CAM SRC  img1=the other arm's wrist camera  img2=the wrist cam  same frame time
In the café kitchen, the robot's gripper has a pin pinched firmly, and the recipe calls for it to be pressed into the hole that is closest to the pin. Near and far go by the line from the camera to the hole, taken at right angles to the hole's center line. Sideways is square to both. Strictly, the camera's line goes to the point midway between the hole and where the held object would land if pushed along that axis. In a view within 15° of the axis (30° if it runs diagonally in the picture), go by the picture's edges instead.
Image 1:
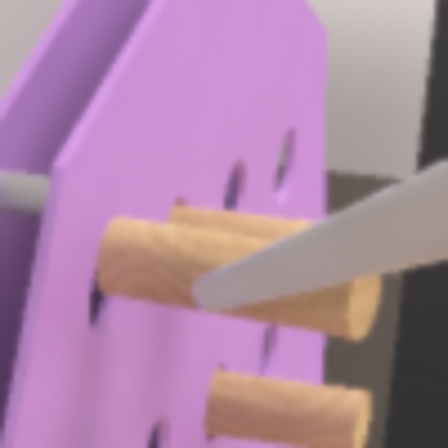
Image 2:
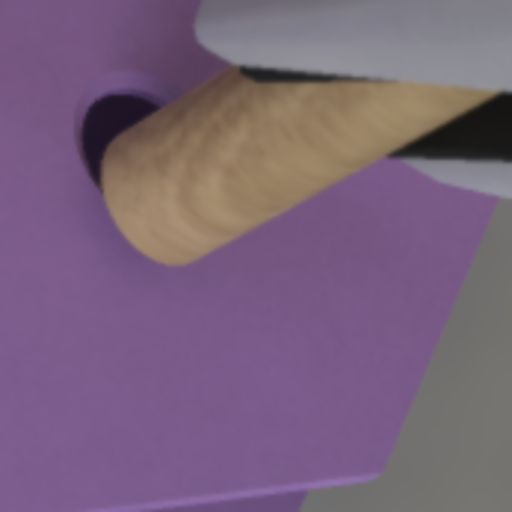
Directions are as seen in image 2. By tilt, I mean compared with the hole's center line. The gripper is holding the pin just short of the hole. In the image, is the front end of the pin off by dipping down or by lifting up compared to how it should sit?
up
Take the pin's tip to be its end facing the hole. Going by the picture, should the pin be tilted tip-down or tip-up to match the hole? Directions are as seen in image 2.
tip-down
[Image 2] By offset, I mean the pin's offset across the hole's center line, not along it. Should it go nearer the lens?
No
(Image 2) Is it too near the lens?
Yes
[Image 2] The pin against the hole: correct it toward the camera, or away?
away
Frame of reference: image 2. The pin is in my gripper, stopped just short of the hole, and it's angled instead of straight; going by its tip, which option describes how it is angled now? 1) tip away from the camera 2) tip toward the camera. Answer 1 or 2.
2
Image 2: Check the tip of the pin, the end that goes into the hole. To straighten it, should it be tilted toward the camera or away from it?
Away from it
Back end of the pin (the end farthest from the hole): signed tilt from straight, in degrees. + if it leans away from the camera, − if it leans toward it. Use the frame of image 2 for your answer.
5°
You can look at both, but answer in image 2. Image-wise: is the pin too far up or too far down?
Too far down
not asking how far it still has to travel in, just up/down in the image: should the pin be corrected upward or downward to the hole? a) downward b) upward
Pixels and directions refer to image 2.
b
